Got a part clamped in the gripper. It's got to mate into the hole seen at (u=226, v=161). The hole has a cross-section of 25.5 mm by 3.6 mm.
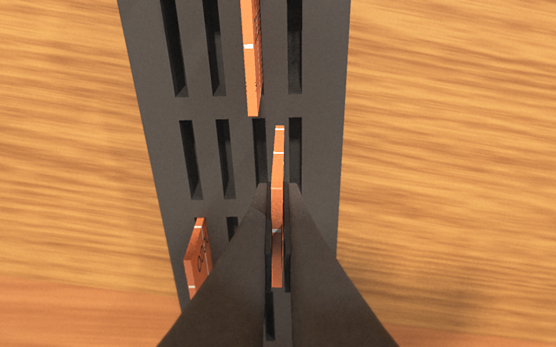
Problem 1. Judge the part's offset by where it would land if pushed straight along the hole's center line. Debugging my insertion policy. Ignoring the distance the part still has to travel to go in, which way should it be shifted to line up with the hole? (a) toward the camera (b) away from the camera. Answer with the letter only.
b
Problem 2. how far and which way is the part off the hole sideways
14.9 mm right
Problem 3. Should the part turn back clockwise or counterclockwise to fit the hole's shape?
counterclockwise
